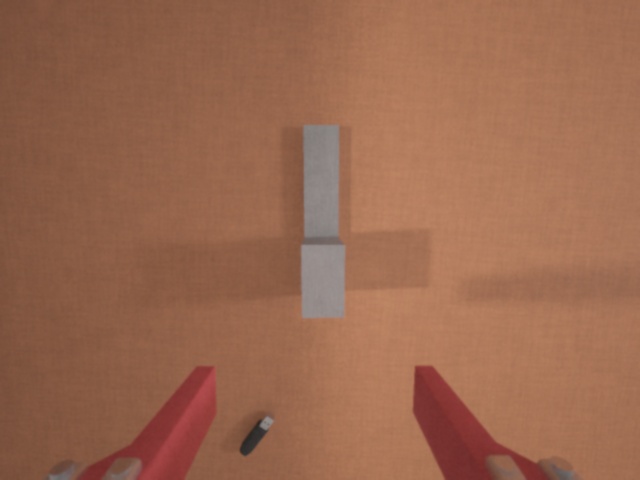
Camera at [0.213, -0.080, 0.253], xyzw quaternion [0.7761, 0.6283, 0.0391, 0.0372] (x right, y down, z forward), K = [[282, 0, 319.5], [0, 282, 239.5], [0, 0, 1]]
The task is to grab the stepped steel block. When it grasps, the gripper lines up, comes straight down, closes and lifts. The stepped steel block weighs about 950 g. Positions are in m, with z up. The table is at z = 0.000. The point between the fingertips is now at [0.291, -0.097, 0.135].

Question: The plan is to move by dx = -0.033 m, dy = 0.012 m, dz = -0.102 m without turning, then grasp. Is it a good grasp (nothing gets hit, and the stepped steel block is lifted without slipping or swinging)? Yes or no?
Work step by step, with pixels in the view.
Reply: Open fingertips: [266, 266] and [377, 267]
Their height above the table: 0.033 m
Way in: clear.
The fingers overlap it by 0.031 m from their tips.
Width at the pads: 0.029 m
Once gripped, the pads press on it head-on.
Weight: about 950 g
Center of mass: [321, 251], 0.012 m horizontally from the middle of where it's gripped
The pads can hold that.
Answer: Yes
